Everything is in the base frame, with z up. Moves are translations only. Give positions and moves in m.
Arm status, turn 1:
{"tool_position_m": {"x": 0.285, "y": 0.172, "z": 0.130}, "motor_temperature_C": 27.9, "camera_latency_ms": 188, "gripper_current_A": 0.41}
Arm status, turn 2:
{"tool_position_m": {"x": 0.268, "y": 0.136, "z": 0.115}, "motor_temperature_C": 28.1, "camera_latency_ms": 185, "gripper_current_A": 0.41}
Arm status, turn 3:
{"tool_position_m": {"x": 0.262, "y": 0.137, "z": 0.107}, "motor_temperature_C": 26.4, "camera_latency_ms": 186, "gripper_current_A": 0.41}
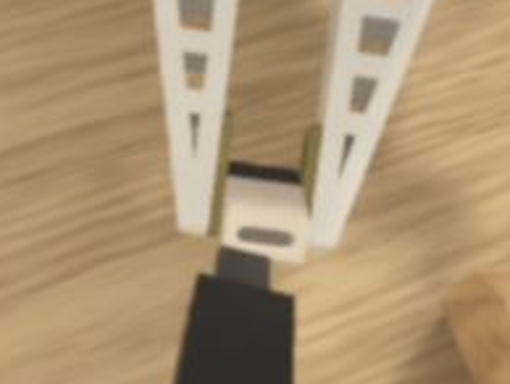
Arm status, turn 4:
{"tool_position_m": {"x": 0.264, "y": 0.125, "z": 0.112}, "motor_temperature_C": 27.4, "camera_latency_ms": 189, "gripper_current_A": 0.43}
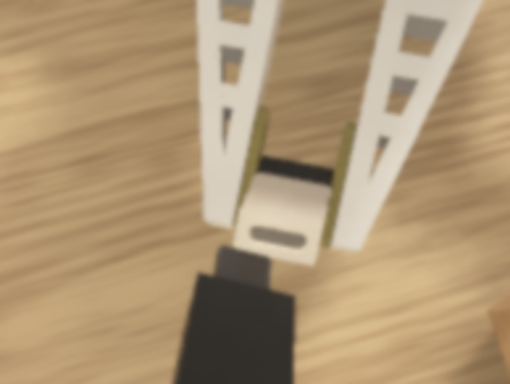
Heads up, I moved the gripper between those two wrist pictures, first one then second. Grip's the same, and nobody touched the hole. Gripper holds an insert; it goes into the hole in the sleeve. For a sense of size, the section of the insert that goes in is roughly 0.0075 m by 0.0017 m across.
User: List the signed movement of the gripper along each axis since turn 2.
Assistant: {"x": -0.004, "y": -0.011, "z": -0.003}
